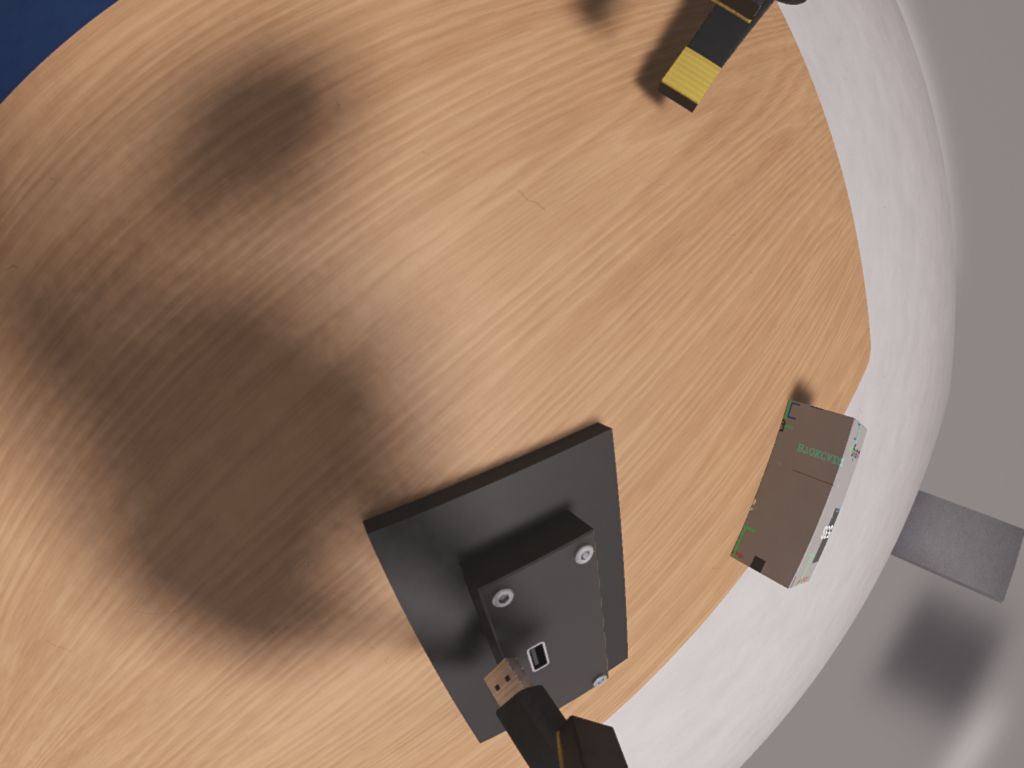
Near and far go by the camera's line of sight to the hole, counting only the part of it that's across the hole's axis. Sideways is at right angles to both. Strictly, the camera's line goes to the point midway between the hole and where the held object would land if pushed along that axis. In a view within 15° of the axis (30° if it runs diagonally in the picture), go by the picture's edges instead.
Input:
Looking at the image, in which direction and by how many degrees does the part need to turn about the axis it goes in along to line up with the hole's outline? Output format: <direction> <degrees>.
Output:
counterclockwise 42.8
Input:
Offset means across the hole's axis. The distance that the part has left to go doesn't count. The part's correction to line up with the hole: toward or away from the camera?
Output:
Away
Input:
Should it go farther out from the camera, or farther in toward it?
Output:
Farther out from the camera, 12.1 mm.
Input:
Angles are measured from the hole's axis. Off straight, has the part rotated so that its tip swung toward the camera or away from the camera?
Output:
Toward the camera
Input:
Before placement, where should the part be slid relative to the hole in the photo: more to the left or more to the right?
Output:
It should be slid more to the right.
